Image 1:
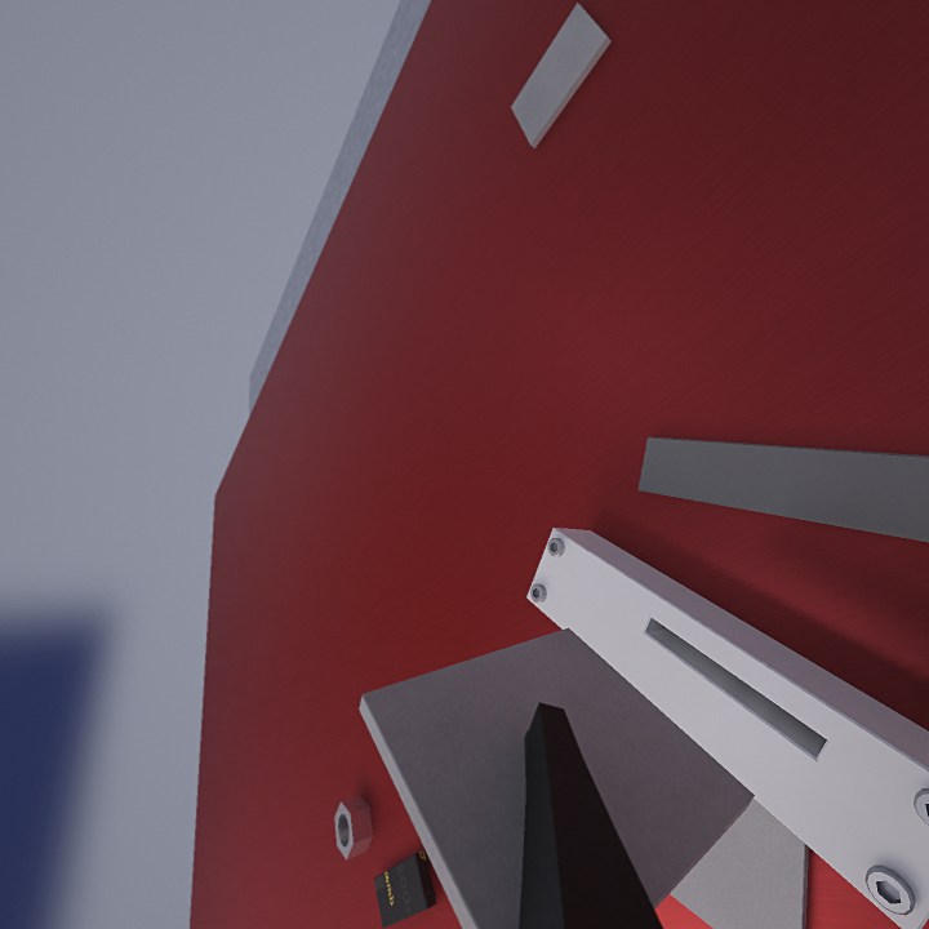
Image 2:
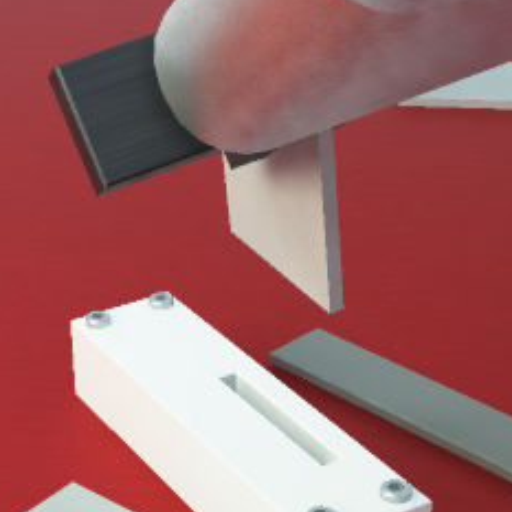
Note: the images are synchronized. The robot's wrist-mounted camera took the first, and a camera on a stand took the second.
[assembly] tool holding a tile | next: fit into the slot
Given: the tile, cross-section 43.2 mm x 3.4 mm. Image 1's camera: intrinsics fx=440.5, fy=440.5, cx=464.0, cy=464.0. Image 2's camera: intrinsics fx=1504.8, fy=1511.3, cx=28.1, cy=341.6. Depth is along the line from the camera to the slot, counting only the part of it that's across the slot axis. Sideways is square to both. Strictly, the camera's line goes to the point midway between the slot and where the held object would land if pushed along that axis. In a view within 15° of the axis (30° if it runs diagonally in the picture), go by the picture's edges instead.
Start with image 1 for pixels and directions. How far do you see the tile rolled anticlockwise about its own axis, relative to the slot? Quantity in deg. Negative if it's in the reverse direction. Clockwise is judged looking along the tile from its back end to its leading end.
-3
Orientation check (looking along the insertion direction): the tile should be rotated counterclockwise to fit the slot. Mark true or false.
True
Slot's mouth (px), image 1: [721, 677]
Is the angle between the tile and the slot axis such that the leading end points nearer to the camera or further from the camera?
Nearer
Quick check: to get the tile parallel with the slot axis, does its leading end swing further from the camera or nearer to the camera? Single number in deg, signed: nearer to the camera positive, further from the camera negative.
-5
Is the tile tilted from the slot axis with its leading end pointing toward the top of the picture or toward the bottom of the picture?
Up
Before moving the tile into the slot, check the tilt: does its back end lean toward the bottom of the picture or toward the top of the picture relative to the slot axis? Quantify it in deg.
Down, 6°
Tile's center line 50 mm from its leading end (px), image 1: [441, 815]
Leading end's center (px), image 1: [642, 702]
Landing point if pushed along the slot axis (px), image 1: [724, 675]
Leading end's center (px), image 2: [284, 268]
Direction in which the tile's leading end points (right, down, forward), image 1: [0.80, 0.01, 0.60]
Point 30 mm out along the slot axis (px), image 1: [661, 698]
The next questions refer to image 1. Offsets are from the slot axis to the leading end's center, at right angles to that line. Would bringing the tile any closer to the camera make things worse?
Yes
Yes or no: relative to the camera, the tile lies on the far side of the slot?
No
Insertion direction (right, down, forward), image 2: [0.07, 0.87, 0.49]
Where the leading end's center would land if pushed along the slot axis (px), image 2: [282, 414]
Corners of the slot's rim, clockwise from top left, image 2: [218, 376], [235, 371], [341, 457], [322, 464]
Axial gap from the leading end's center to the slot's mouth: 39.0 mm
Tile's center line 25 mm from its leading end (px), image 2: [276, 171]
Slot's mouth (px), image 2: [276, 415]
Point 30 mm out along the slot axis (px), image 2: [278, 304]
